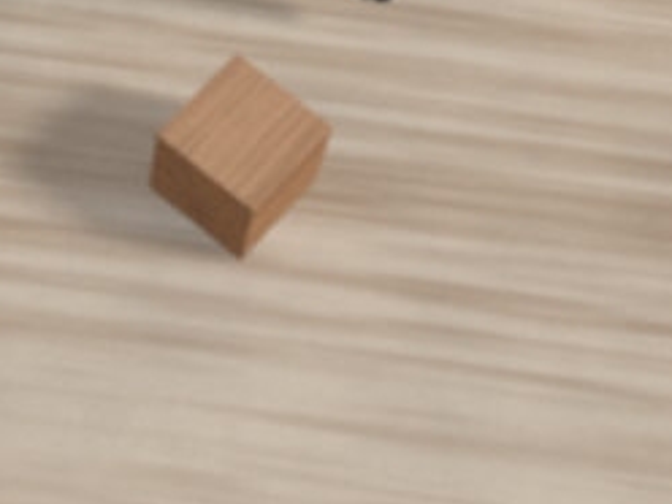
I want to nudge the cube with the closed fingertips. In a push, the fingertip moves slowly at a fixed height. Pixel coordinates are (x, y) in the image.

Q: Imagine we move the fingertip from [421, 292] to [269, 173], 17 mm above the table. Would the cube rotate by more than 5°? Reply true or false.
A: false
